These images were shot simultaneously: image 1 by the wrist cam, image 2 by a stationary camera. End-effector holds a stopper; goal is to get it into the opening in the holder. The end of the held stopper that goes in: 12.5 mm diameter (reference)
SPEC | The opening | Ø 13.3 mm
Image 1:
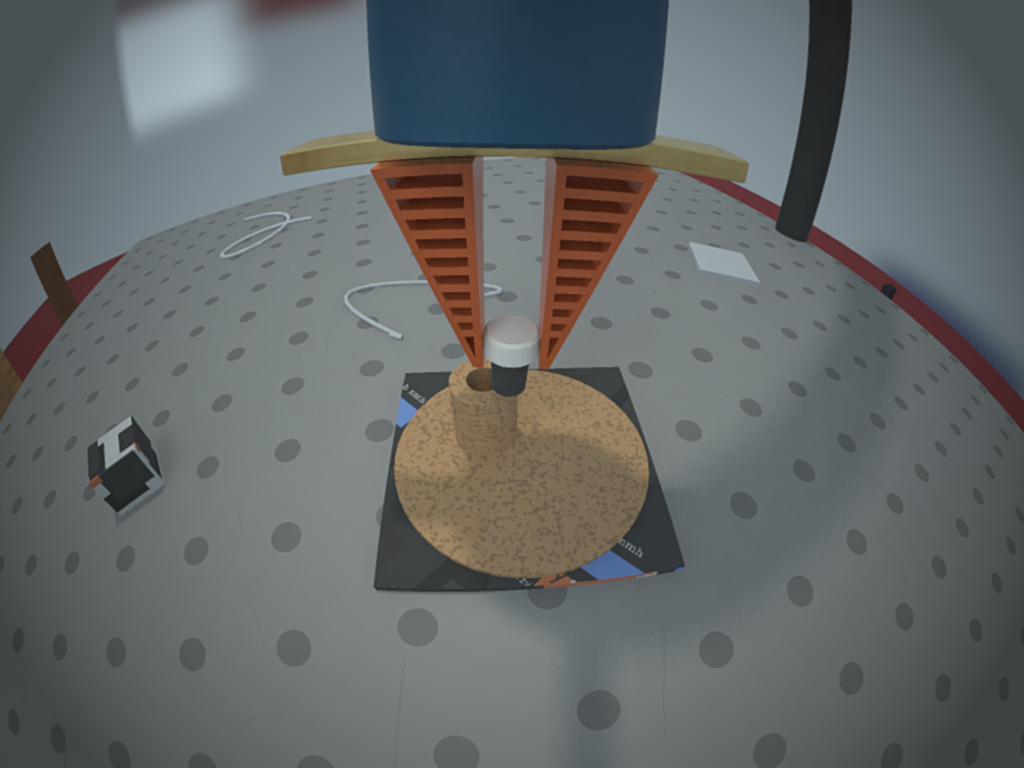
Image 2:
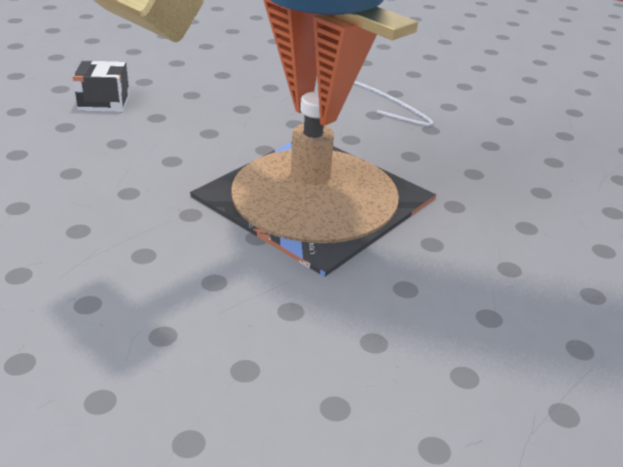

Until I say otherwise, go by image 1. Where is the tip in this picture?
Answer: [508, 384]
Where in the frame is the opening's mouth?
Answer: [483, 379]
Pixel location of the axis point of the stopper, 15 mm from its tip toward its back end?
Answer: [510, 350]
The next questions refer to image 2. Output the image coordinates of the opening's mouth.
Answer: [313, 132]
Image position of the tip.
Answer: [313, 133]
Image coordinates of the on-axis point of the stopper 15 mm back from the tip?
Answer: [315, 110]
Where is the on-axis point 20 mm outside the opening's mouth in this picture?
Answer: [315, 102]
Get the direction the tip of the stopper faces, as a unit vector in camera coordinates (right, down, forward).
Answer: [-0.08, 0.78, 0.61]
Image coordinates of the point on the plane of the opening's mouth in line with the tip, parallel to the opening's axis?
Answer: [312, 143]
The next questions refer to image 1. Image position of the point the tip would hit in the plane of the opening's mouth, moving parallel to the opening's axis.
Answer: [508, 398]
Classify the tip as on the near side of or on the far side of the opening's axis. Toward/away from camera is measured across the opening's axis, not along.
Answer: near side
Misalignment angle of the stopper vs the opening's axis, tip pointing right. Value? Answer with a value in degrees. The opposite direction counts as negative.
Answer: -2
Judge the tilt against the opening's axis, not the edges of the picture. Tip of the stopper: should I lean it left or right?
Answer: Right.
